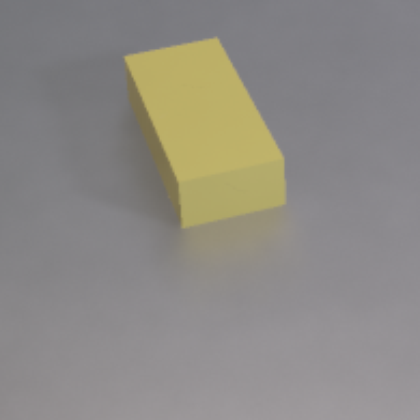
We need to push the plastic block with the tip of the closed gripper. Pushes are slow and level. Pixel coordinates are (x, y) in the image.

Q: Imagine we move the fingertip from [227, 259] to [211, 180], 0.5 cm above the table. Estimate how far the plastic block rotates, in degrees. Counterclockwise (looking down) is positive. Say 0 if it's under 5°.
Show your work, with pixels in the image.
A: In the image, it goes mostly up.
The center of mass is at [200, 126]. Projected to the push's height, it's at [201, 133].
The push's line passes through the center of mass.
Pushing up, through the center of mass, slides it with almost no turn.
Answer: 0
